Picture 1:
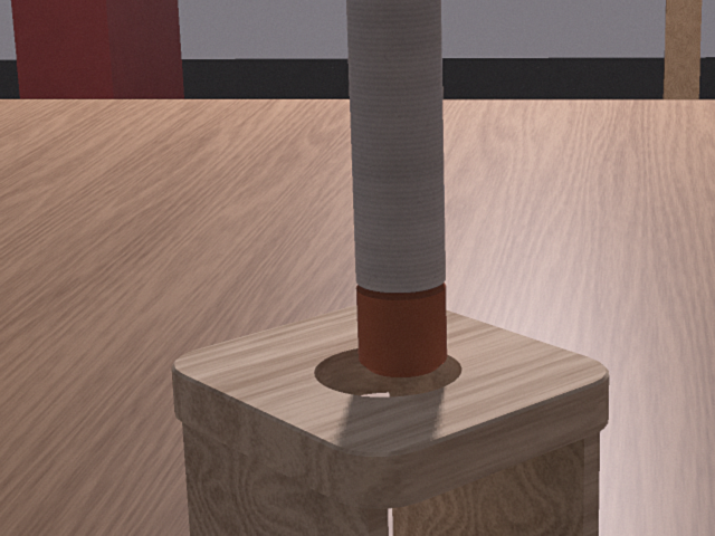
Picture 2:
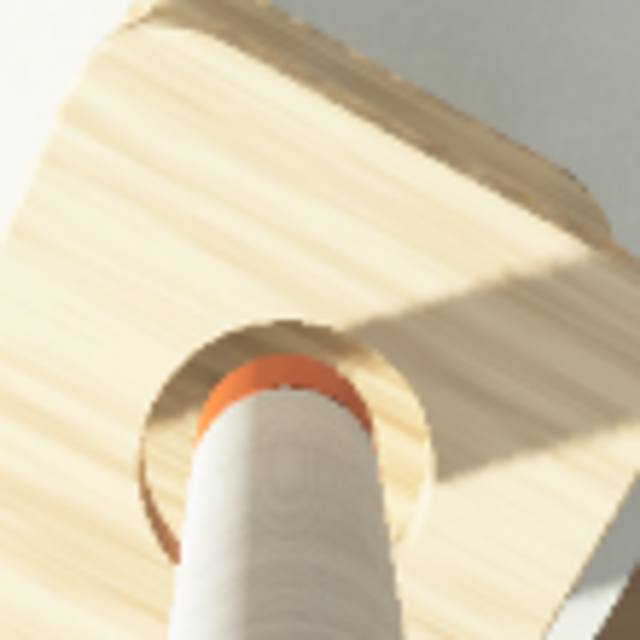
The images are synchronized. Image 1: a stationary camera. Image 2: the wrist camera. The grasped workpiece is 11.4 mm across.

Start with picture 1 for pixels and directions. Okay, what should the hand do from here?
It's lined up and straight, so push it straight in.
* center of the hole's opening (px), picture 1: [387, 370]
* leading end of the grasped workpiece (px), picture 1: [403, 364]
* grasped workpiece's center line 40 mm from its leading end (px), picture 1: [395, 55]
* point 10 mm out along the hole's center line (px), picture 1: [385, 296]
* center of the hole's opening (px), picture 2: [285, 471]
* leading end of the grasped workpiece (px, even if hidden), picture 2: [285, 441]
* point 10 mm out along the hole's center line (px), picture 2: [285, 509]
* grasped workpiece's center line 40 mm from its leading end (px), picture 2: [287, 617]
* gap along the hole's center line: 1.0 mm
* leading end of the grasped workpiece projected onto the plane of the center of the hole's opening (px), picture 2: [285, 438]
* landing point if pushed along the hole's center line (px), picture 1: [403, 372]
